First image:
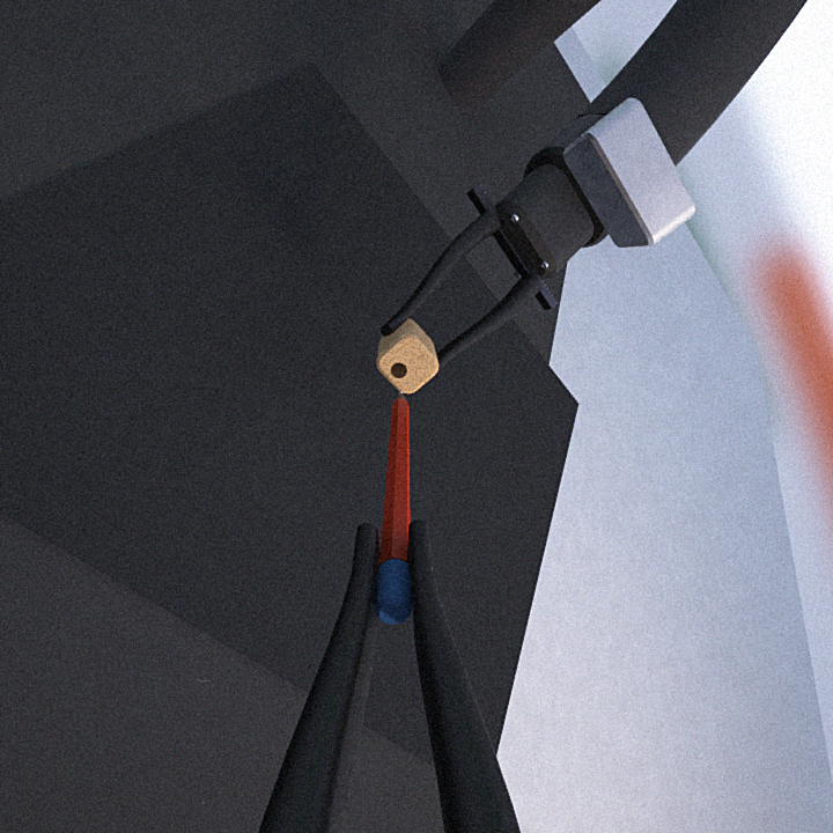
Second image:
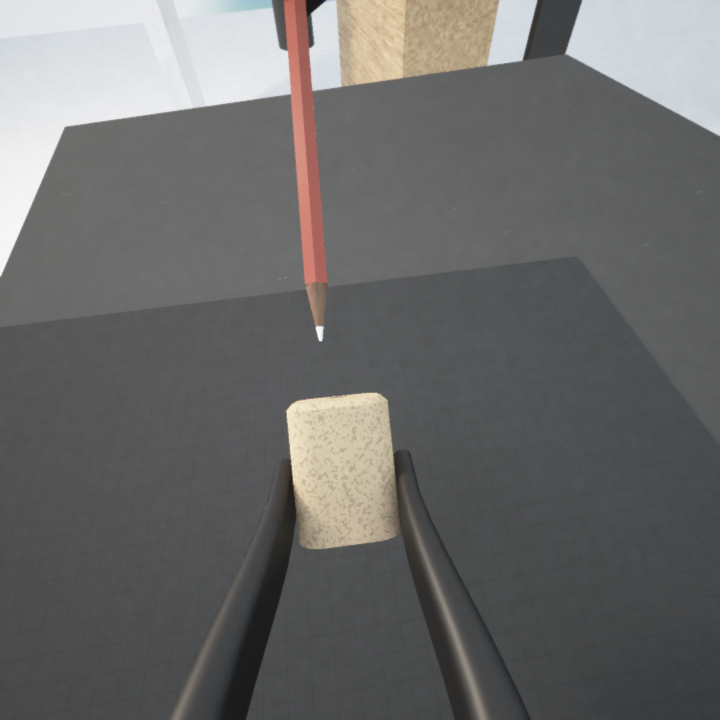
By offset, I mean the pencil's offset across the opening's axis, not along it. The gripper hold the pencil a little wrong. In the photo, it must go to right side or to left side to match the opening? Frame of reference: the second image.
Right side
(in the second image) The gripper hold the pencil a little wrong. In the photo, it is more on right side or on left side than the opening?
Left side
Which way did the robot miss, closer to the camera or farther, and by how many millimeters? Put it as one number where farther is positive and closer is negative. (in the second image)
+3 mm
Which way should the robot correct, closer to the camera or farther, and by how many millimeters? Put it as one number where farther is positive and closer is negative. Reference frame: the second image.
-3 mm
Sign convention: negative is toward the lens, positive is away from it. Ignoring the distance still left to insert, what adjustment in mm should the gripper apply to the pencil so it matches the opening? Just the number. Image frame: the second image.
-3
